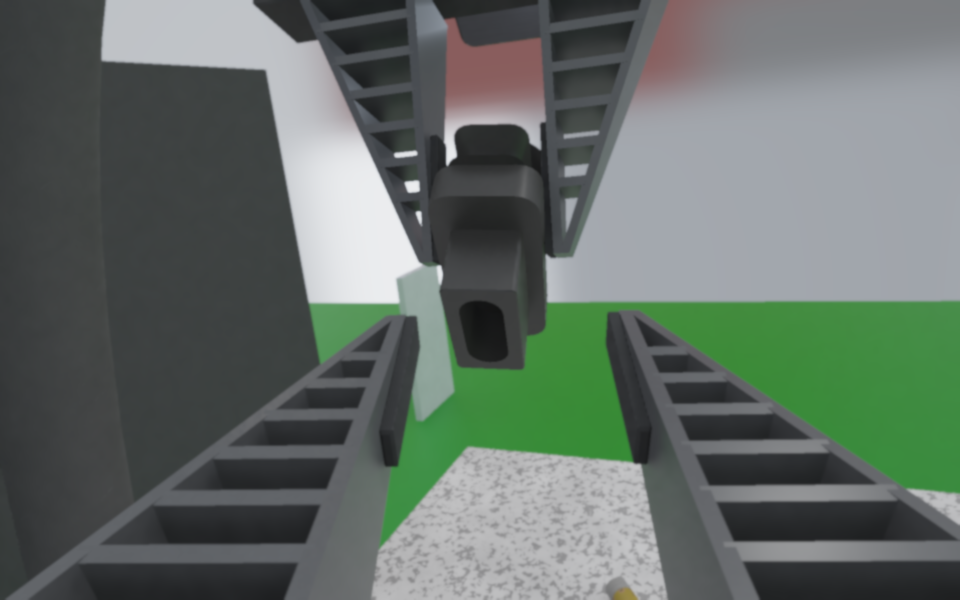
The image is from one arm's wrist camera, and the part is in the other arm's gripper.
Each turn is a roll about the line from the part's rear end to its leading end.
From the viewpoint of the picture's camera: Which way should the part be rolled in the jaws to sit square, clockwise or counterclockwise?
Counterclockwise

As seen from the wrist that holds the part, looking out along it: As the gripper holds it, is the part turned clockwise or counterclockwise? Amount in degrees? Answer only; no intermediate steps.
Counterclockwise, 7°

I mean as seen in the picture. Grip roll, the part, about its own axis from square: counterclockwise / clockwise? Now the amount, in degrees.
Clockwise, 7°
